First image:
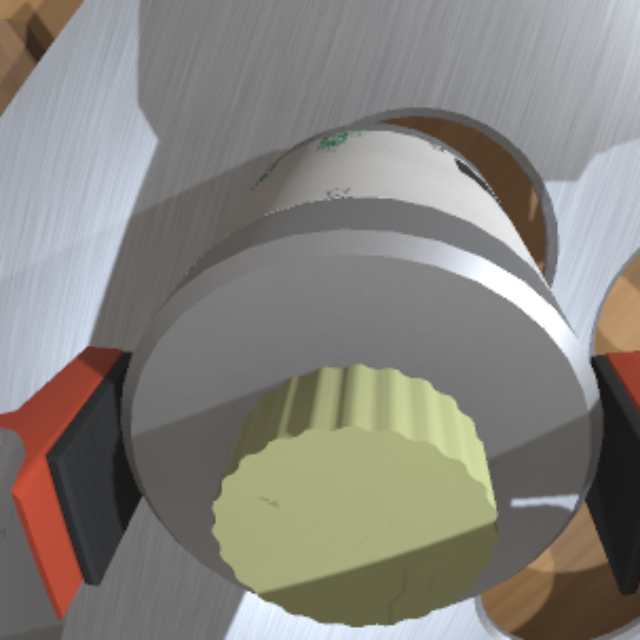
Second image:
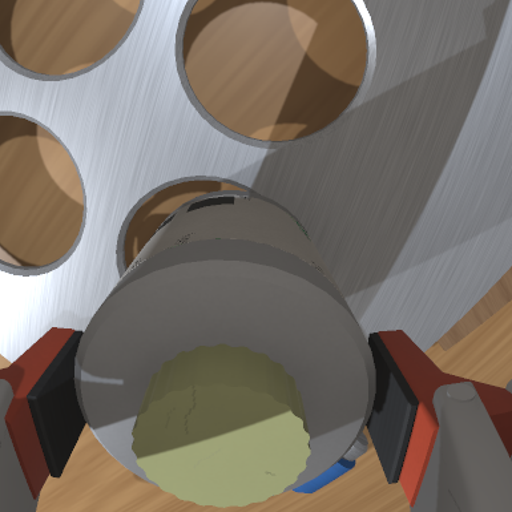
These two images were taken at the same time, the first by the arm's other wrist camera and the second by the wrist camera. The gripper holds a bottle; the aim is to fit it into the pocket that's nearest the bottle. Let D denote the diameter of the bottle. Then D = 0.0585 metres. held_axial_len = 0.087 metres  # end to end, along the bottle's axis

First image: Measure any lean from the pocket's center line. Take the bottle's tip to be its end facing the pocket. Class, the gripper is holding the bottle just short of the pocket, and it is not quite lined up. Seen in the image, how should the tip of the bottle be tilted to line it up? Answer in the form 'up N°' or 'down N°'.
down 6°

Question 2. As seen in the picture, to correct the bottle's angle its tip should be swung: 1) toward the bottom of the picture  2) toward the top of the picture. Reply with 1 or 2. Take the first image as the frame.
1

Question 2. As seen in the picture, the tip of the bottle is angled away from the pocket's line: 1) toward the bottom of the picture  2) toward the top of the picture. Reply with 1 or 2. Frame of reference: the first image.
2

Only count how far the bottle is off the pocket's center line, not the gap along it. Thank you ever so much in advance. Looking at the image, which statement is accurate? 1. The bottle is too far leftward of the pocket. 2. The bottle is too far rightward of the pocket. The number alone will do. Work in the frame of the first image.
1
